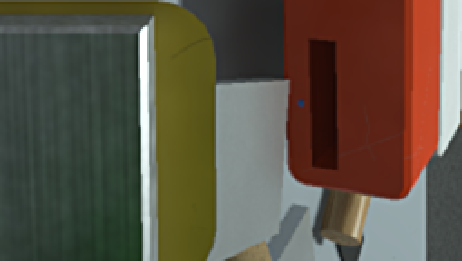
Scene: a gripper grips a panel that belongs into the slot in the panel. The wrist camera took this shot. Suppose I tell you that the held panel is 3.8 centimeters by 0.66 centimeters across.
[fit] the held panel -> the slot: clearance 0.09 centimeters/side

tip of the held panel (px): (272, 154)
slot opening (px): (323, 105)
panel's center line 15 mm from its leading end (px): (246, 161)
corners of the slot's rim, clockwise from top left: (308, 38), (336, 41), (338, 171), (311, 166)
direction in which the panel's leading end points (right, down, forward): [0.44, 0.05, 0.90]
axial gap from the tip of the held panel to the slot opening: 36.4 mm
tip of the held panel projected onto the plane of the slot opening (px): (323, 105)
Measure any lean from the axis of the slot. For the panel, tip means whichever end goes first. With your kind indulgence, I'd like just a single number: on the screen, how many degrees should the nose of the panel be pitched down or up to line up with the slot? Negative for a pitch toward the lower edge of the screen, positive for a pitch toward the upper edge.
+17°
